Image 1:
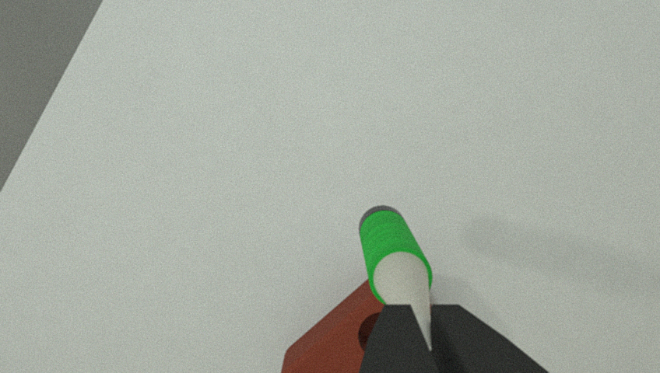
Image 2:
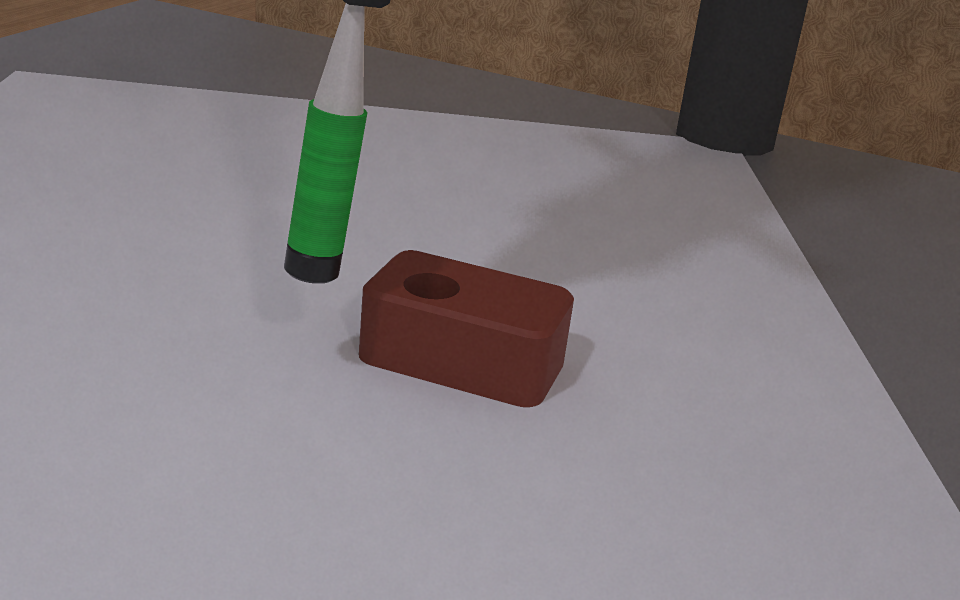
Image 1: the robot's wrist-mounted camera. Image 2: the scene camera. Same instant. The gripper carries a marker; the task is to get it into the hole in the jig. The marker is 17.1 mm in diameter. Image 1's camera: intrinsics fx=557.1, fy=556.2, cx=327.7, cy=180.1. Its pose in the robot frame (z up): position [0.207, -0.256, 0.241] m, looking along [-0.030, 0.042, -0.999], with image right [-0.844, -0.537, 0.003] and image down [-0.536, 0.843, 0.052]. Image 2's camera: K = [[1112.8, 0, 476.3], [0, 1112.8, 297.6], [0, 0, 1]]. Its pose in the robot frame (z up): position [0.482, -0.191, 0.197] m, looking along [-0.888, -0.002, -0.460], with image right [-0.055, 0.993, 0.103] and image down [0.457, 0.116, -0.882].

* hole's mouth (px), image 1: (382, 335)
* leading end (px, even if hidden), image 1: (381, 227)
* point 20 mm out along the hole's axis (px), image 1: (388, 354)
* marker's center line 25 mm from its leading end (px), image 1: (389, 247)
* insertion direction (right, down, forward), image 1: [0.00, -0.05, 1.00]
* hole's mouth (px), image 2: (431, 285)
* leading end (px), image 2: (311, 272)
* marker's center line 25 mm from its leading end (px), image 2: (323, 197)
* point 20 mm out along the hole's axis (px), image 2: (436, 231)
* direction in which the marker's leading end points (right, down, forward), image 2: [-0.21, 0.89, 0.40]
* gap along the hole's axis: 12.4 mm
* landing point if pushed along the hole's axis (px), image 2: (309, 308)
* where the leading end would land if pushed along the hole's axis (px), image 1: (378, 223)
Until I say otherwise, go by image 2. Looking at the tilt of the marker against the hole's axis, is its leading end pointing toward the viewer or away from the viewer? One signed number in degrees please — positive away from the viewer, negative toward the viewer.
-3.0
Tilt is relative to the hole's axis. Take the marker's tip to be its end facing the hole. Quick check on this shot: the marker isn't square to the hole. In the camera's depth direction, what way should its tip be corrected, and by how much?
Away from the camera, 3.0°
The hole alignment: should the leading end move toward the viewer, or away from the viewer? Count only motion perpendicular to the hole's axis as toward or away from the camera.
away
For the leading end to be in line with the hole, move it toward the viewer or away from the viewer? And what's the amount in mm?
21.0 mm away
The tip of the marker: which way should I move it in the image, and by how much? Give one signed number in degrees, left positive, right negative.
-6.3°
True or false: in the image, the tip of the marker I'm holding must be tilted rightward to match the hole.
True
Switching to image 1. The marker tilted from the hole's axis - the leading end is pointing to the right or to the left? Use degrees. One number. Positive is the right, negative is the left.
0.1
